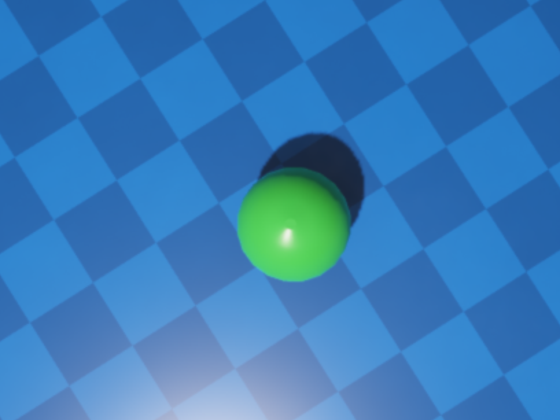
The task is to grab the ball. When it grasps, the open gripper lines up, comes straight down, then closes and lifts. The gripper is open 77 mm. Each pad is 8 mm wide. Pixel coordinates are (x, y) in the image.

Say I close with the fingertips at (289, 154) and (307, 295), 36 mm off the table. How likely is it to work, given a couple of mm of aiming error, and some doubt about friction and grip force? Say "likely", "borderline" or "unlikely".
likely
